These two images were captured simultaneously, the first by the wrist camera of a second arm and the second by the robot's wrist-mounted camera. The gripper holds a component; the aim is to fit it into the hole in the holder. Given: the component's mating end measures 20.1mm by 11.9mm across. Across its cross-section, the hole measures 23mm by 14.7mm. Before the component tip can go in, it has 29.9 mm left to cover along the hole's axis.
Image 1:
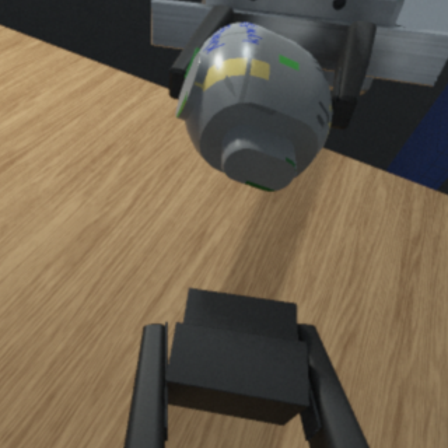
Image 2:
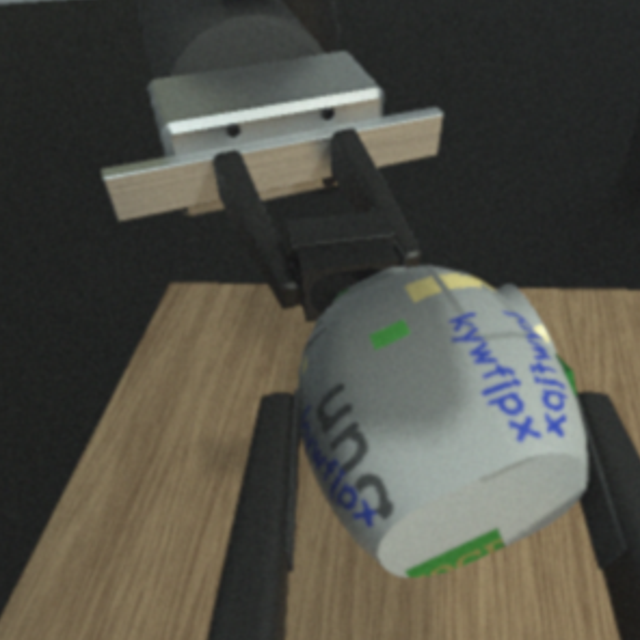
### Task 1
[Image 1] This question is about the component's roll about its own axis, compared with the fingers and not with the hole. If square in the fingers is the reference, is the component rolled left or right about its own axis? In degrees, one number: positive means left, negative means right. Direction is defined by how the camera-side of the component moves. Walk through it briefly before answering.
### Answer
Across its tip, its midline runs from (226,159) to (290,182)
Square in the fingers, that would run from (222,169) to (296,172)
So it's rolled about 22° right
So: -22
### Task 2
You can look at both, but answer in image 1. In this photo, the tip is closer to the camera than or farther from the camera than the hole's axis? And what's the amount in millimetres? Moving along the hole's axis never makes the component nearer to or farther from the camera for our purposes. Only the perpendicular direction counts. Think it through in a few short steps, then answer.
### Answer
Image 1: tip at (259,171), hole at (237,311)
Image 2: tip at (375,297), hole at (351,291)
Let g be the gap along the axis, d the offset away from image 1's camera, and s the offset to the right in image 1
s ≈ 3.2 mm
In image 1 it looks 36.7 mm out along the axis: 0.89 g - 0.45 d + 0.01 s = 36.7
In image 2 it looks 2.6 mm out along the axis: 0.65 g + 0.72 d - 0.26 s = 2.6
Solving: g = 29.9 mm, d = -22.3 mm
So: Closer, 22.3 mm
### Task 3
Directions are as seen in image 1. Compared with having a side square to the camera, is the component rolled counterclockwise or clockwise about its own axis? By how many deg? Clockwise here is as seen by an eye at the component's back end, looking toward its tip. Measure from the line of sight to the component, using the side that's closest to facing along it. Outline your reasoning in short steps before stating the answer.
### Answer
Across its tip, its midline runs from (226,159) to (290,182)
Square to the camera, that would run from (222,175) to (297,167)
So it's rolled about 34° counterclockwise
So: Counterclockwise, 34°
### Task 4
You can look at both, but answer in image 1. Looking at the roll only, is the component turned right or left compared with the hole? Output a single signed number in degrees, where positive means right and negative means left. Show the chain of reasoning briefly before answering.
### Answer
Across its tip, its midline runs from (226,159) to (290,182)
Matched to the hole, that would run from (222,169) to (296,173)
So it's rolled about 21° right
So: 21
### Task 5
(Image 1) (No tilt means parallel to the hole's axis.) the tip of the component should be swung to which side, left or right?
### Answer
left
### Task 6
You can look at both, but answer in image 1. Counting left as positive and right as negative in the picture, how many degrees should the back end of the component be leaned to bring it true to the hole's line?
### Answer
-4°
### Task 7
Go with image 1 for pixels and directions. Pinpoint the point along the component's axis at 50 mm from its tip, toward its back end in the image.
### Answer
(253,70)
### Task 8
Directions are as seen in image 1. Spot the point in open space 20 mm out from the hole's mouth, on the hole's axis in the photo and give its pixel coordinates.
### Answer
(241,250)
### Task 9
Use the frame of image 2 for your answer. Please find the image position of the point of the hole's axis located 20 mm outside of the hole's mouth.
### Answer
(366,341)
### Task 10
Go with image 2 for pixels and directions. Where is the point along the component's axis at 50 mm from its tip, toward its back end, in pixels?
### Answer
(478,507)
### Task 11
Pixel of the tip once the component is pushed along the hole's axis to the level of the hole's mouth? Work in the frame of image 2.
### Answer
(347,223)
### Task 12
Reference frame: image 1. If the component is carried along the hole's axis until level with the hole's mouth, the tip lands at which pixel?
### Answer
(253,266)
